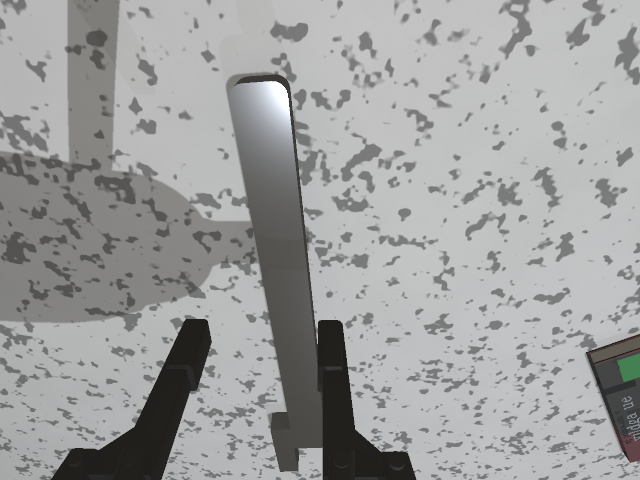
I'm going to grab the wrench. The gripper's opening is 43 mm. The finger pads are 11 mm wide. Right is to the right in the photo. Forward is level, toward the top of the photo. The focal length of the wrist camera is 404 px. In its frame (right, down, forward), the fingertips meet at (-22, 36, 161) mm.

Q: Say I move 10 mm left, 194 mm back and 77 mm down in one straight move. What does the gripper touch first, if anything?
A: The wrench

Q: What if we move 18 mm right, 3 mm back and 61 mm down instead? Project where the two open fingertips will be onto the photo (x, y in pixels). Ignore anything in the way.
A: (272, 250) and (353, 251)

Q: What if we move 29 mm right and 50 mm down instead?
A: (290, 258) and (376, 259)
